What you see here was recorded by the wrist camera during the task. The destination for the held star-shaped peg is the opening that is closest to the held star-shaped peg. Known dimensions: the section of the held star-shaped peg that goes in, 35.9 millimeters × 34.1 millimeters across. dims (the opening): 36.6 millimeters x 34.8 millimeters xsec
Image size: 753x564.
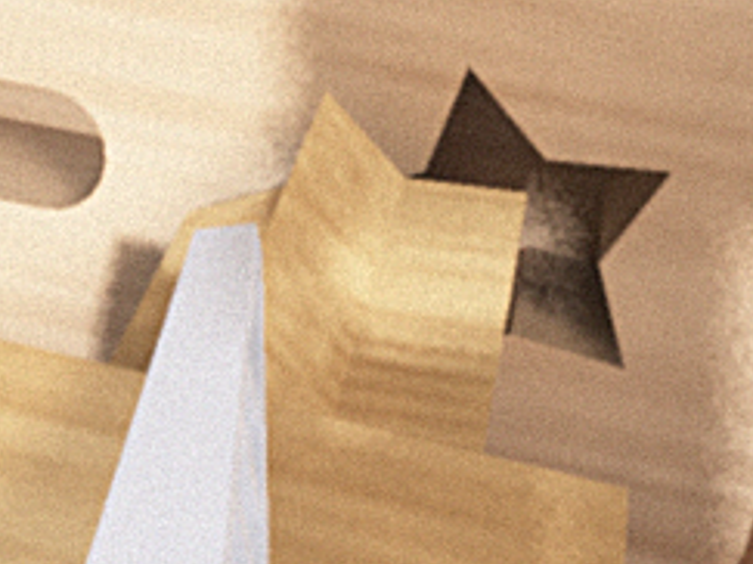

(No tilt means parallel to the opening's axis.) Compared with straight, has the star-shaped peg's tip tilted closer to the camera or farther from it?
Closer to the camera.

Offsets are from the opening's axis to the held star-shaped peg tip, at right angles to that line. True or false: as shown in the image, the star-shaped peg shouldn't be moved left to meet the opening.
True

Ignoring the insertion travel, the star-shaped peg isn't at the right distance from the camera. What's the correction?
Bring it closer to the camera.
